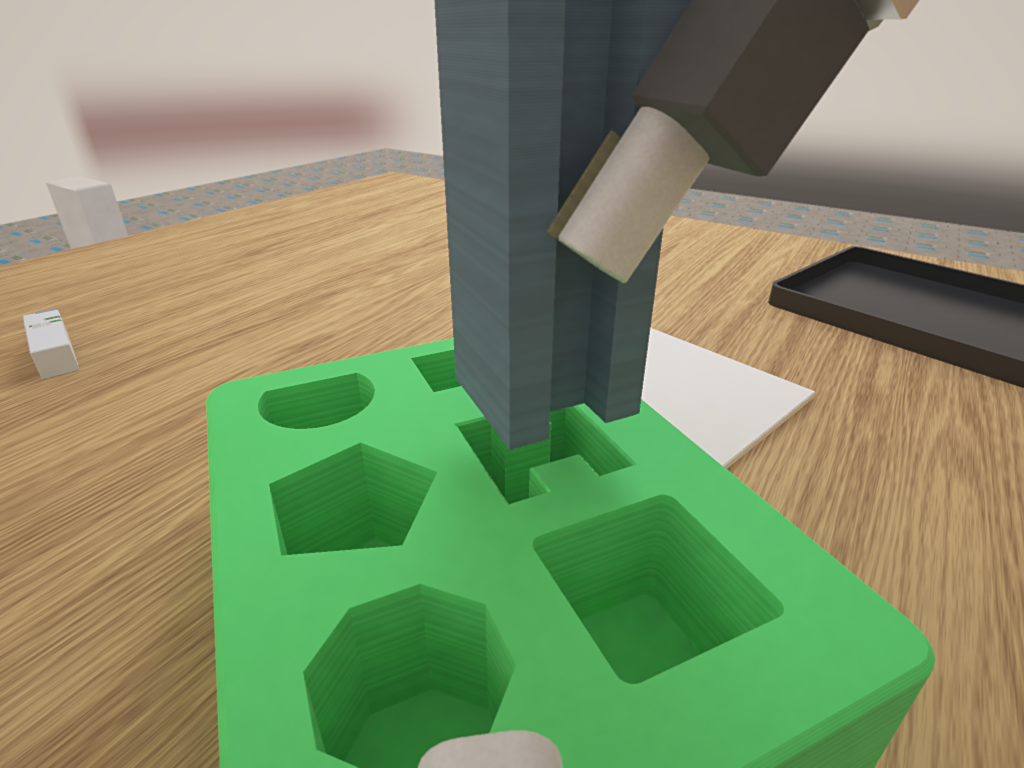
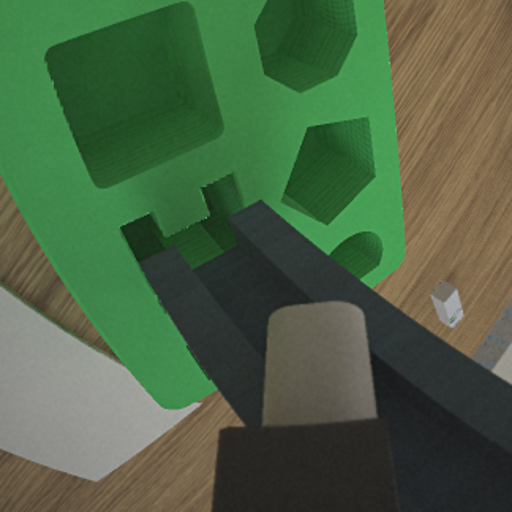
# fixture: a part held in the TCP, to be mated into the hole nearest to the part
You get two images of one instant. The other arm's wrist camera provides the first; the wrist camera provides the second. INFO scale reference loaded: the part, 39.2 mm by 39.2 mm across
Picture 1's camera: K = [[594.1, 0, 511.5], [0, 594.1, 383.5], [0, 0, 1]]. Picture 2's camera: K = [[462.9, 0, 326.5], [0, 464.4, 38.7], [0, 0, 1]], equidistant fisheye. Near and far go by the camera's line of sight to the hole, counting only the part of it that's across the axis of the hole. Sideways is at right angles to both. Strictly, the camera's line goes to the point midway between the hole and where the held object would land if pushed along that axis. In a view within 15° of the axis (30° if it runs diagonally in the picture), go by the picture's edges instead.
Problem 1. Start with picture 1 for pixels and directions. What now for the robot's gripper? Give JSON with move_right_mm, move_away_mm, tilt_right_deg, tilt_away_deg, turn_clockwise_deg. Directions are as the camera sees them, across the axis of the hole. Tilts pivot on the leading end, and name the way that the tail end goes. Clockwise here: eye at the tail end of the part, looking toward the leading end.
{"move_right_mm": 0.0, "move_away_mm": 0.0, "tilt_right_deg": 0, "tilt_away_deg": 0, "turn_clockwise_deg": 0}
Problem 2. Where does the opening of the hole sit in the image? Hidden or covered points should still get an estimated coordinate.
(541, 443)
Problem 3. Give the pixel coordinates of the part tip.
(543, 398)
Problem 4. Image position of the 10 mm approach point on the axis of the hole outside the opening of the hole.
(542, 415)
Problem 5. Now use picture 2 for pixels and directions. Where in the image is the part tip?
(219, 274)
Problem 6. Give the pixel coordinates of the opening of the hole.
(197, 247)
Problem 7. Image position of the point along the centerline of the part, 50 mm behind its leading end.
(322, 388)
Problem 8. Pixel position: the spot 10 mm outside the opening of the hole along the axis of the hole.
(210, 264)
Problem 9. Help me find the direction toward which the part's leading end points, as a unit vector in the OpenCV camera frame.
[-0.62, -0.19, 0.76]
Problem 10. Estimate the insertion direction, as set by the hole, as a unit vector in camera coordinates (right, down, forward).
[-0.62, -0.19, 0.77]
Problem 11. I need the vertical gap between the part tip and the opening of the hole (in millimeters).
15.9 mm
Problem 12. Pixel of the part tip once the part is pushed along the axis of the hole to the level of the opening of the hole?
(197, 247)
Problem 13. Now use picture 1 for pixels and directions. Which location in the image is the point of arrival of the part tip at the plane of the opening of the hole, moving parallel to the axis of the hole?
(541, 443)
